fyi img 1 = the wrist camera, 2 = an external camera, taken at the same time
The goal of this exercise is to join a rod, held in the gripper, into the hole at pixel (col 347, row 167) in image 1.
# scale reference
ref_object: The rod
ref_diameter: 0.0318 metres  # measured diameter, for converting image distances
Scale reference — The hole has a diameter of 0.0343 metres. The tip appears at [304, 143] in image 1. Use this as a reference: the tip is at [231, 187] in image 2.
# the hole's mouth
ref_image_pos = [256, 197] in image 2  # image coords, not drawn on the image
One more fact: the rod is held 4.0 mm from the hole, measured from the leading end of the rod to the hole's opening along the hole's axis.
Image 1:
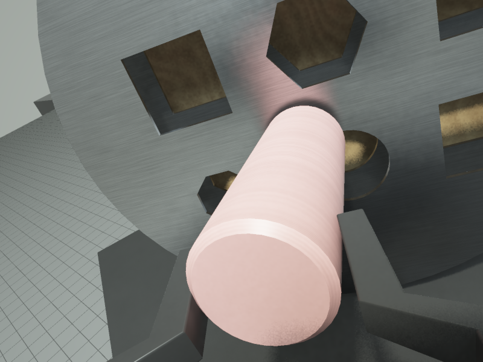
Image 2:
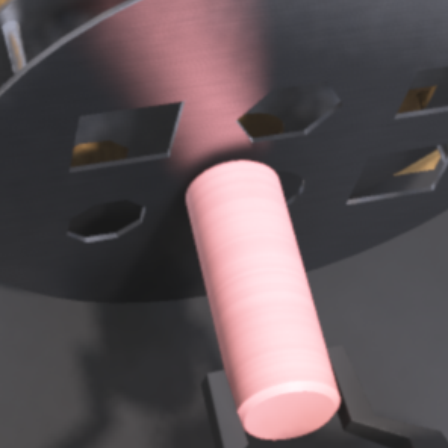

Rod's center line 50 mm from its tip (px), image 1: [286, 202]
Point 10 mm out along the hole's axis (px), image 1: [351, 179]
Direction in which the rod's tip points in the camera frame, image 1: [0.25, -0.42, 0.87]
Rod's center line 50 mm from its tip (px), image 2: [262, 309]
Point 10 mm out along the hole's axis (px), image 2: [265, 221]
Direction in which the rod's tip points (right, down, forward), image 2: [-0.13, -0.75, 0.65]
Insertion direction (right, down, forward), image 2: [-0.22, -0.83, 0.51]
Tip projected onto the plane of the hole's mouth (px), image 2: [228, 176]
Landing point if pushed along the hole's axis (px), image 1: [303, 139]
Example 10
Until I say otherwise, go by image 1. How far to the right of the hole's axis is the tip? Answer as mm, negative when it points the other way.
-15
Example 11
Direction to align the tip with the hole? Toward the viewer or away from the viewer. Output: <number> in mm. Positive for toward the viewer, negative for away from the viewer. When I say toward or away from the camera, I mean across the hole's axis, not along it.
-17
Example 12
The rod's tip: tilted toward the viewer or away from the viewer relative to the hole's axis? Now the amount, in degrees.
Away, 8 degrees
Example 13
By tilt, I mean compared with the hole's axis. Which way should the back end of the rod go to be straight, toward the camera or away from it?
Away from the camera, by 8°.
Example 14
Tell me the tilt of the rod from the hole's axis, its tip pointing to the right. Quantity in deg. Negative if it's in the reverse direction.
+7
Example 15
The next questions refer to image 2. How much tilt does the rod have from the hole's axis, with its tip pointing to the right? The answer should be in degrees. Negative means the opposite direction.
+3
